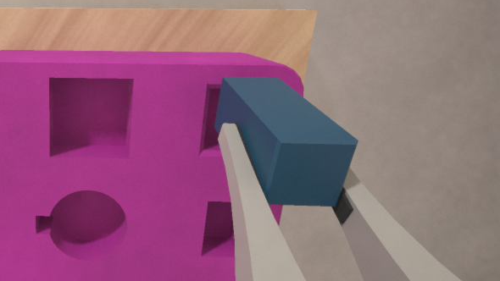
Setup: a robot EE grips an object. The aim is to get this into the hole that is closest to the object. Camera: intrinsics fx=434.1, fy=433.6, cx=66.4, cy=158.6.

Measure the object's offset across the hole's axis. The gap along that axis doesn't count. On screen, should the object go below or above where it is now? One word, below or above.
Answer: below
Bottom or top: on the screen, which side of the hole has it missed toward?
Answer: top
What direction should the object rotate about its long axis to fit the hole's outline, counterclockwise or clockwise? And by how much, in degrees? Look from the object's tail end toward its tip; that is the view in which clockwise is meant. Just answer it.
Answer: 0°
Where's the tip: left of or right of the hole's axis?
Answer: left
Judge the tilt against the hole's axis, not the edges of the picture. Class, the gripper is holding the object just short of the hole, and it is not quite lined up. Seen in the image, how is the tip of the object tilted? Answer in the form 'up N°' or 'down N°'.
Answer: up 8°
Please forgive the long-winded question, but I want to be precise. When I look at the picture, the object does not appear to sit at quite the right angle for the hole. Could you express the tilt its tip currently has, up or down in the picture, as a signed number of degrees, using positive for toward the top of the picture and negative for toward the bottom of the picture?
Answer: +8°
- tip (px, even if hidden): (244, 102)
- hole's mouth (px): (240, 121)
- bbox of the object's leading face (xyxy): [216, 78, 274, 125]
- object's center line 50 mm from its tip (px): (307, 173)
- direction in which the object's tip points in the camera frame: [0.06, -0.46, 0.89]
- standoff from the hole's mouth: 7.7 mm
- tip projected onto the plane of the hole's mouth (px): (237, 98)
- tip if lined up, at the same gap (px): (247, 127)
